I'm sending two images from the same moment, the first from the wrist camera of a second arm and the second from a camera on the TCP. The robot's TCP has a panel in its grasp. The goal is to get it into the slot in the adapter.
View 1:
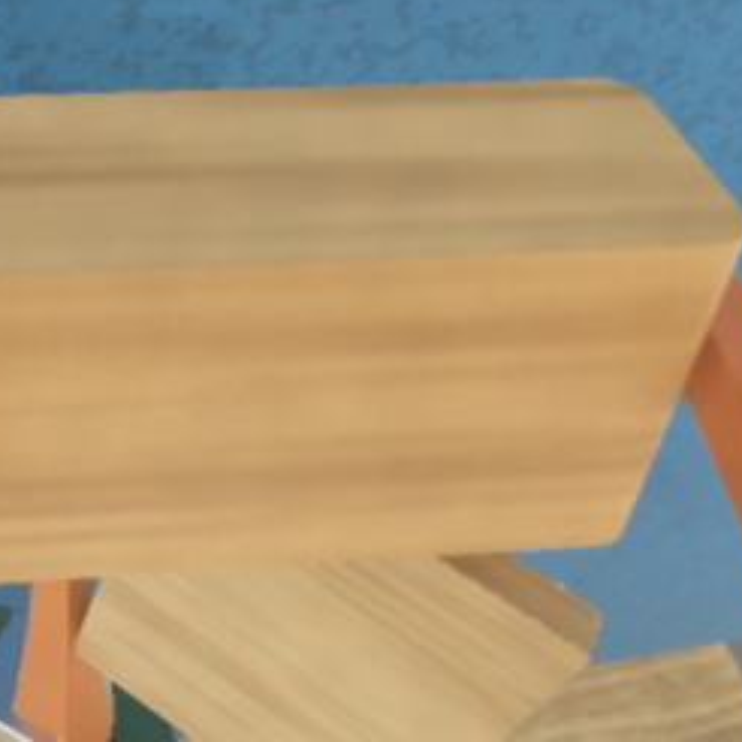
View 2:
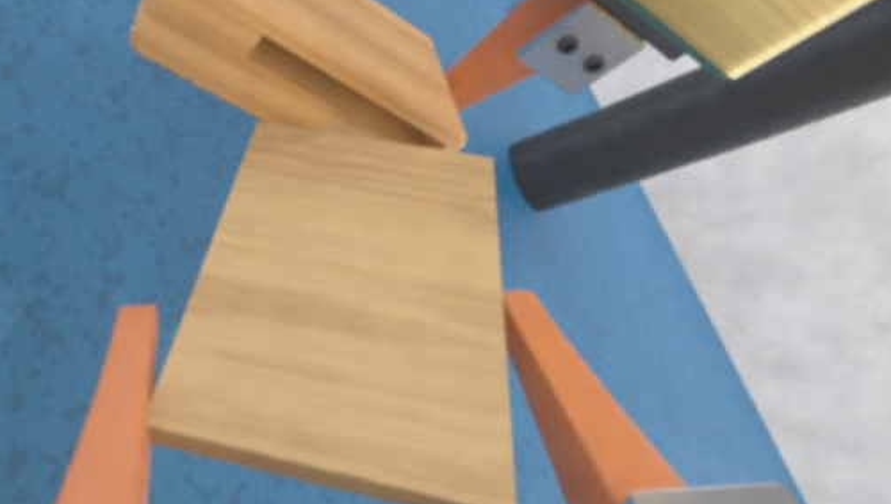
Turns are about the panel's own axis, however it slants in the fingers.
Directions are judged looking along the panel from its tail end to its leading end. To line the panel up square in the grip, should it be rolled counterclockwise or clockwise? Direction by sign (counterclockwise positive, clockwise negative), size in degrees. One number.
-0.6
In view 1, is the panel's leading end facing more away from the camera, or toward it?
Toward
